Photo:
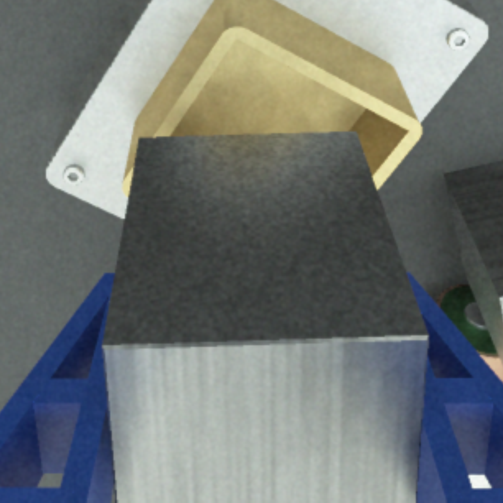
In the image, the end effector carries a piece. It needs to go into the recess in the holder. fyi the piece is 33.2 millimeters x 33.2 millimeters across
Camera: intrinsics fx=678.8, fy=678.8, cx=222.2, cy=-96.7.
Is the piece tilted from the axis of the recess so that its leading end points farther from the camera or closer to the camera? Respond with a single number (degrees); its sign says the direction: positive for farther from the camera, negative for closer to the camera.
3.1

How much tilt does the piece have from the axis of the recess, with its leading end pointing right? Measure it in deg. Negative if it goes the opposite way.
-1.0

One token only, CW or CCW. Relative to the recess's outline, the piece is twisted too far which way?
CCW

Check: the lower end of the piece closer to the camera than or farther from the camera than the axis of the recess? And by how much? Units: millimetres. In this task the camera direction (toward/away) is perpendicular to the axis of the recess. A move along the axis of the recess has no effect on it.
3 mm farther

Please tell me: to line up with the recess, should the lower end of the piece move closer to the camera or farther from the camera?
Closer
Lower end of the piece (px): [248, 224]
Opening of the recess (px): [269, 160]
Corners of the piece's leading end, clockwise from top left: [139, 136], [355, 130], [350, 306], [149, 312]
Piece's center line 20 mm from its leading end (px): [257, 333]
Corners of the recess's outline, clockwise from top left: [236, 38], [409, 130], [299, 267], [134, 188]
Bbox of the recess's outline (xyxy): [134, 38, 409, 267]
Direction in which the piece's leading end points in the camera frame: [-0.02, -0.26, 0.97]
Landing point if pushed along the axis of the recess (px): [246, 173]
